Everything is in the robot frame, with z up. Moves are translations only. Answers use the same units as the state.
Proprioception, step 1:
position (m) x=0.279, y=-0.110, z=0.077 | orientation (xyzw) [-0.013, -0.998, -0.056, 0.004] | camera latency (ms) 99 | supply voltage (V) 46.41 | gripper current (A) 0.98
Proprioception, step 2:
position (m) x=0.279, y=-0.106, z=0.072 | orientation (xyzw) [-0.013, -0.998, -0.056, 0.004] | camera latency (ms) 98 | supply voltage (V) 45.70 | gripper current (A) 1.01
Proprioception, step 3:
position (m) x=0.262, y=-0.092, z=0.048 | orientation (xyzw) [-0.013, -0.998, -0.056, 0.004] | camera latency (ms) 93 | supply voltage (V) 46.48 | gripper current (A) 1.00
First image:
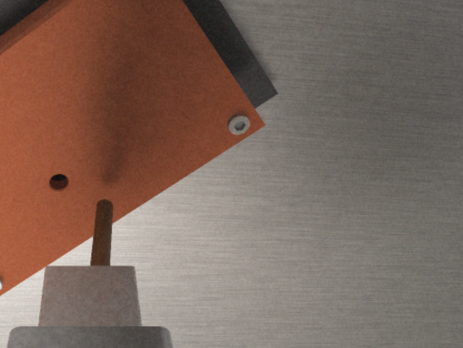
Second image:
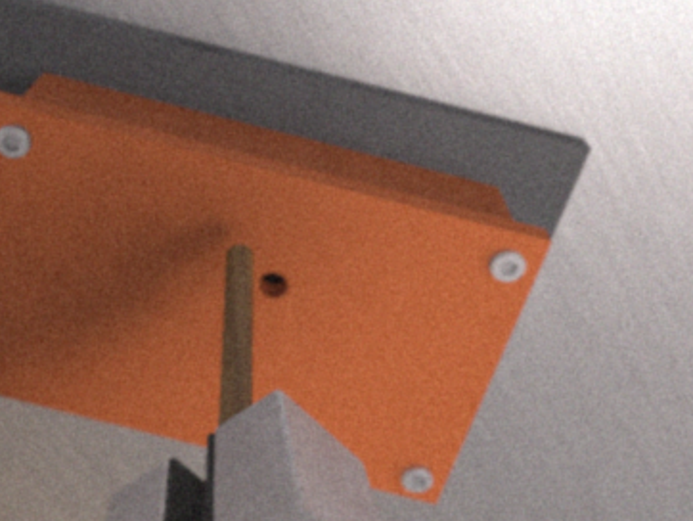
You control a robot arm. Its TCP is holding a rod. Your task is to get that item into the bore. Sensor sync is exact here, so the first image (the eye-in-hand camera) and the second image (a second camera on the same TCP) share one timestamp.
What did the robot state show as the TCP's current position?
x=0.262, y=-0.092, z=0.048
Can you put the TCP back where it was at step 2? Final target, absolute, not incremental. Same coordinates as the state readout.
x=0.279, y=-0.106, z=0.072
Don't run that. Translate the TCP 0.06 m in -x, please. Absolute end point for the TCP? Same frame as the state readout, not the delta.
x=0.202, y=-0.092, z=0.048
